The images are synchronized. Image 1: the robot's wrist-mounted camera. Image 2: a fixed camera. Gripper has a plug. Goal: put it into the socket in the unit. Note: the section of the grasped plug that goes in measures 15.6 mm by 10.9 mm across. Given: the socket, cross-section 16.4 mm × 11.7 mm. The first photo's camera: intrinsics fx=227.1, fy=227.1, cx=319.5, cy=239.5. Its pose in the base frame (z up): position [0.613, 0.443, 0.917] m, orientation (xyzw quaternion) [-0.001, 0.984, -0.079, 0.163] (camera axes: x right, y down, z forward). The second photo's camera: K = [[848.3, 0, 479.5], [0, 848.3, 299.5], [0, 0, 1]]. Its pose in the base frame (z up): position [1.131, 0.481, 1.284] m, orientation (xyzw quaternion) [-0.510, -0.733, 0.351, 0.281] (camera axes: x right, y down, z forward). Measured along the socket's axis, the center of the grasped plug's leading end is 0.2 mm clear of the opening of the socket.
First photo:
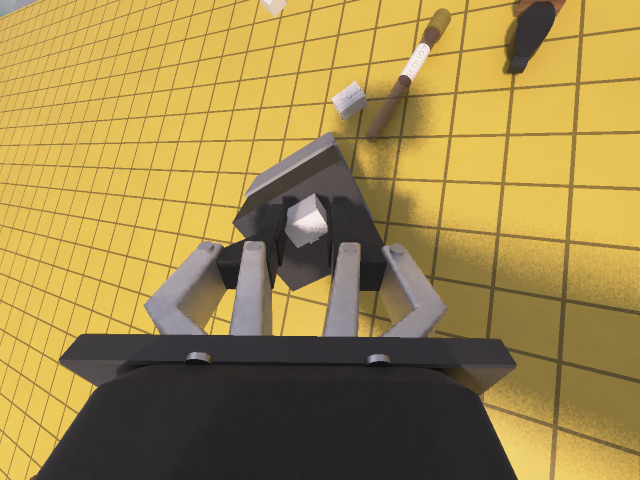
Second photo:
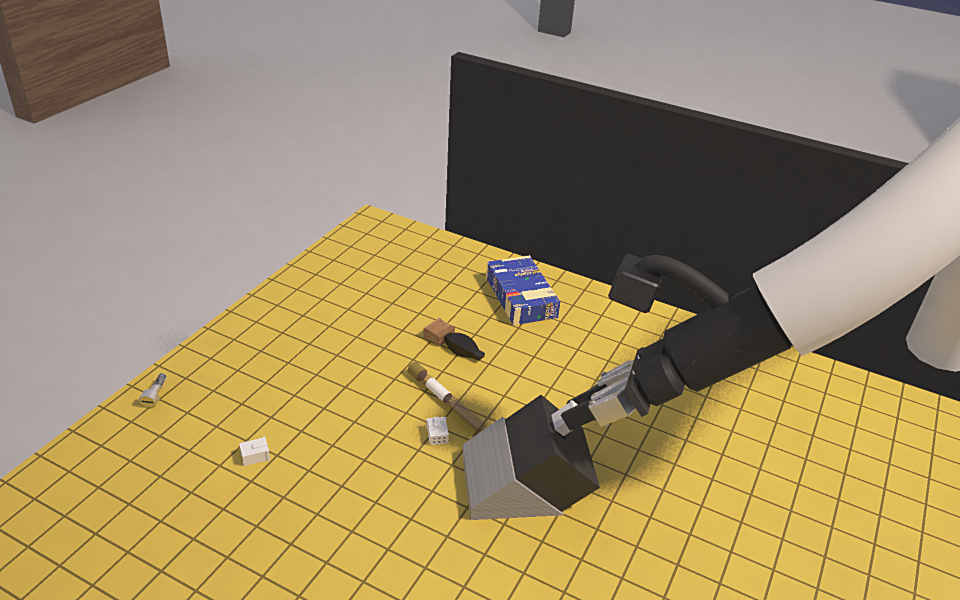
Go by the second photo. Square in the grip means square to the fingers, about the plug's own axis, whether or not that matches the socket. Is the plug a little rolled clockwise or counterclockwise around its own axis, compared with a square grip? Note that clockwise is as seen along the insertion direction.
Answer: Counterclockwise
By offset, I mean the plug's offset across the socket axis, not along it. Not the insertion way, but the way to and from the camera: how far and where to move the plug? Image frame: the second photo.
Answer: 1.3 mm farther from the camera
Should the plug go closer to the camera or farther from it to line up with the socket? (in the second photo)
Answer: Farther
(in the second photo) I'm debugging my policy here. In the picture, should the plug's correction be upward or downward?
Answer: Downward
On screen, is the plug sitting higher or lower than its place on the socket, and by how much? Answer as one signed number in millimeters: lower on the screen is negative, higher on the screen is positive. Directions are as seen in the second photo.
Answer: +3.1 mm
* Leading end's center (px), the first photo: (307, 209)
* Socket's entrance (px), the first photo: (308, 215)
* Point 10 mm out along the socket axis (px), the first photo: (308, 224)
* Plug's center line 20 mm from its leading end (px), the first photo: (307, 228)
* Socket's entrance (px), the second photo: (559, 428)
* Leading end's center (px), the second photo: (557, 425)
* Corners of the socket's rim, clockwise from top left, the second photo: (553, 417), (562, 424), (566, 440), (556, 432)
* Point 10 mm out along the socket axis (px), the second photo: (569, 422)
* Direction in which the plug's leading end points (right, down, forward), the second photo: [-0.75, 0.57, 0.33]
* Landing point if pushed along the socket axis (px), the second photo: (556, 425)
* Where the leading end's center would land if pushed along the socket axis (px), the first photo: (307, 209)
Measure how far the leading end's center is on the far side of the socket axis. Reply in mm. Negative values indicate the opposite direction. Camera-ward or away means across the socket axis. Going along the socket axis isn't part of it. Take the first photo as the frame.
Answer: -3.3
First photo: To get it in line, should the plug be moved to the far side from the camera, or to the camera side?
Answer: To the far side from the camera, 3.3 mm.
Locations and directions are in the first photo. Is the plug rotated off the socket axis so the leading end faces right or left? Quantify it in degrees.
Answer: 0 deg
